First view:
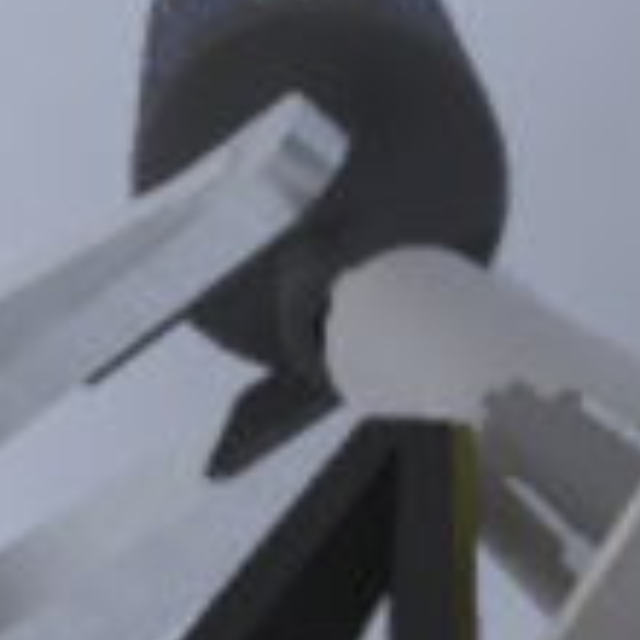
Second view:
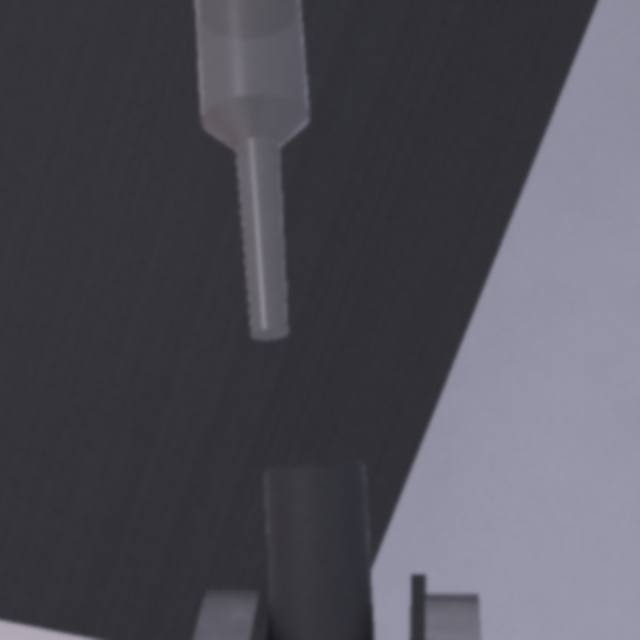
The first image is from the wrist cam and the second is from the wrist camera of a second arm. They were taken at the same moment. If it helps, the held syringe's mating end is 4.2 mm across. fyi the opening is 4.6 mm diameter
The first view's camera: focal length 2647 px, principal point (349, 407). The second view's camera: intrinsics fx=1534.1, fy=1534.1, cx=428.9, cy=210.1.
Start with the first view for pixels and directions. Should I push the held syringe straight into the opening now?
No. Tilt the held syringe's rear end 7° left and 8° to the far side, pivoting on its leading end. Shift the held syringe 1 mm left and 6 mm to the far side. Then guide it straight in.
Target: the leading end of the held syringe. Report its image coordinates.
(358, 293)
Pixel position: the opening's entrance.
(344, 329)
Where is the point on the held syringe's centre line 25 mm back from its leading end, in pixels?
(425, 346)
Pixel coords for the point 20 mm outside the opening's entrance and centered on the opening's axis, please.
(360, 423)
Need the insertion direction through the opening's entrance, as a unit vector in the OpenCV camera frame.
[-0.05, -0.32, 0.94]
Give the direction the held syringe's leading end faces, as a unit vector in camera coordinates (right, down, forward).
[-0.15, -0.16, 0.98]
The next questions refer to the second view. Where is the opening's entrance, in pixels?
(314, 465)
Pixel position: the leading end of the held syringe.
(269, 334)
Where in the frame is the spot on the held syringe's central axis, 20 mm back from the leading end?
(256, 139)
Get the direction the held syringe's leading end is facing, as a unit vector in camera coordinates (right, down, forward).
[0.10, 0.92, -0.38]
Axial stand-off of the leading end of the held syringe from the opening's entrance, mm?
12 mm
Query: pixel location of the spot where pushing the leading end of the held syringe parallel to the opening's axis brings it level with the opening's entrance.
(275, 470)
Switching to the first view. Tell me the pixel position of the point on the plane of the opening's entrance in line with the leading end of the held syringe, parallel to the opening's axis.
(348, 242)
